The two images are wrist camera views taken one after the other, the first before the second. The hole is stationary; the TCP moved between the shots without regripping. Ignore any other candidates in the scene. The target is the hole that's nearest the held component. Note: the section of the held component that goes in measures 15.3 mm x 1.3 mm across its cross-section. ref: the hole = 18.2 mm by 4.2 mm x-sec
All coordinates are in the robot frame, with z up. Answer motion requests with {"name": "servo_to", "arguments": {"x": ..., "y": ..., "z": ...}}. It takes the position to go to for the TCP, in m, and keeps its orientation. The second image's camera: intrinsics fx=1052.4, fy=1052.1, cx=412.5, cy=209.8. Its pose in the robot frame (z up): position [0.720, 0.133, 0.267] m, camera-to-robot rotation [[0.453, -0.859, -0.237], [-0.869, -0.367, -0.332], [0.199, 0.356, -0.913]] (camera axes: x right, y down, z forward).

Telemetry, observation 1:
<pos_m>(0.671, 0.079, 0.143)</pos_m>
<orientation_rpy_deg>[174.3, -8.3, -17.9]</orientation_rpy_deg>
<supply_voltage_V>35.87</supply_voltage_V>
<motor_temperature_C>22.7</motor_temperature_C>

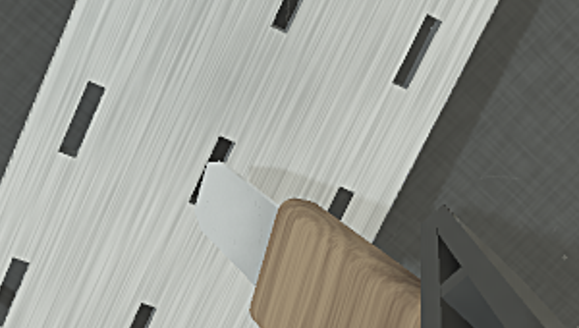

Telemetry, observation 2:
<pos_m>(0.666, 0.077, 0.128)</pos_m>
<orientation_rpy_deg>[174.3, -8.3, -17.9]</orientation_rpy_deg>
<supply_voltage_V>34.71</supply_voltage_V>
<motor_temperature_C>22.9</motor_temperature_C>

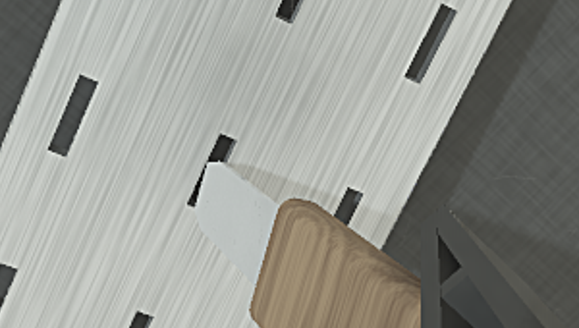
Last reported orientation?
[174.3, -8.3, -17.9]

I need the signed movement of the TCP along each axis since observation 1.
(-0.005, -0.002, -0.015)

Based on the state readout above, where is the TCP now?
(0.666, 0.077, 0.128)
